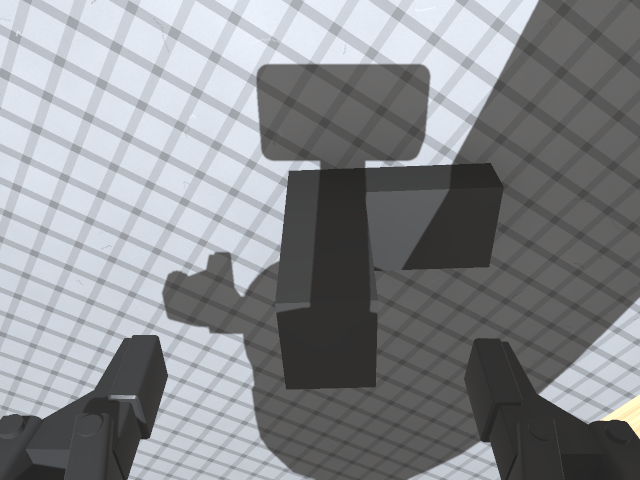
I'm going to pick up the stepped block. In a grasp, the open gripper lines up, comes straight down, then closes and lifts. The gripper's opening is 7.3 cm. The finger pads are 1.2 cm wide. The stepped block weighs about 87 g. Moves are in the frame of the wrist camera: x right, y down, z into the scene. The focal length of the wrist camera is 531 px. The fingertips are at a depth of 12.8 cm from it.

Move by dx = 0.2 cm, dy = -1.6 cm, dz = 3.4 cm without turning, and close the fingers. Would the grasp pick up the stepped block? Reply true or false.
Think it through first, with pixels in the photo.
Open fingertips: (203, 280) and (443, 282)
Their height above the table: 5.1 cm
Way in: clear.
The fingers overlap it by 2.1 cm from their tips.
Width at the pads: 2.7 cm
Once gripped, the pads press on it head-on.
Weight: about 87 g
Center of mass: (359, 251), 1.3 cm horizontally from the middle of where it's gripped
The pads can hold that.
Answer: true
